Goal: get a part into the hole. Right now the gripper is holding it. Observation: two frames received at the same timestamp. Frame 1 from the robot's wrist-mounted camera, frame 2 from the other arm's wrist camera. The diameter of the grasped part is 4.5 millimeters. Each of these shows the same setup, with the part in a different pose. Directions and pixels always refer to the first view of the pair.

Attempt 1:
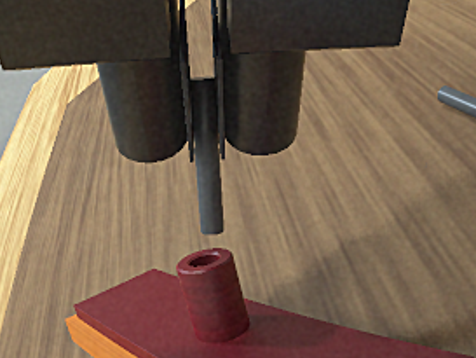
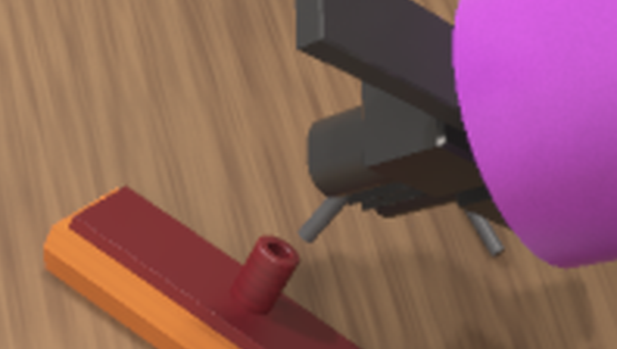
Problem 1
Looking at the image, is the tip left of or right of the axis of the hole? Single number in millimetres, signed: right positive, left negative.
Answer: 3
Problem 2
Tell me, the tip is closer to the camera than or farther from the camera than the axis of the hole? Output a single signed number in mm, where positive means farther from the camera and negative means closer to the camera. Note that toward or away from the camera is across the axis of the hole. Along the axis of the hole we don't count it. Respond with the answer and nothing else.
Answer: -2
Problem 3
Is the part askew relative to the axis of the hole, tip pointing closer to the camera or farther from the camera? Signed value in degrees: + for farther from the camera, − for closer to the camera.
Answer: 5

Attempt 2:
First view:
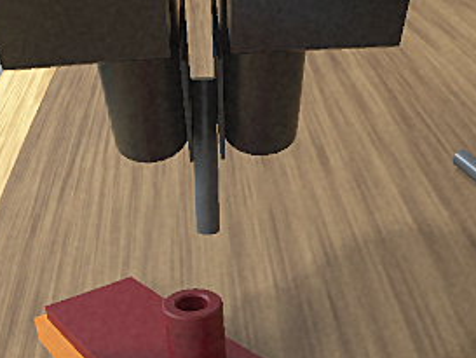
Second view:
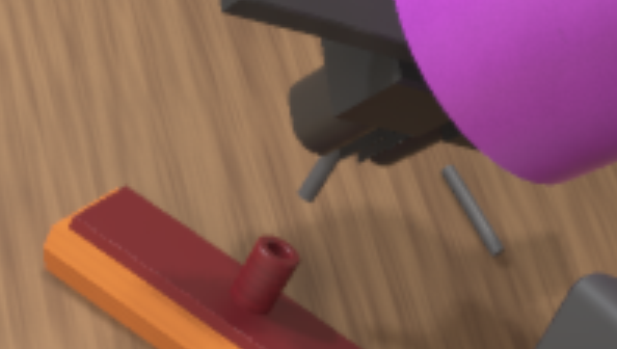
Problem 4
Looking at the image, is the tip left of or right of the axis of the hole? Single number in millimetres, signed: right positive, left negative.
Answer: 4
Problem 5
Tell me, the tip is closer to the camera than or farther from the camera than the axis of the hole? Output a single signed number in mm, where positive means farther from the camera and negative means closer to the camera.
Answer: 6
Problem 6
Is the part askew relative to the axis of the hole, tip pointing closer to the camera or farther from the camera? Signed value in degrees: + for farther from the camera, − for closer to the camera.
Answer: 1
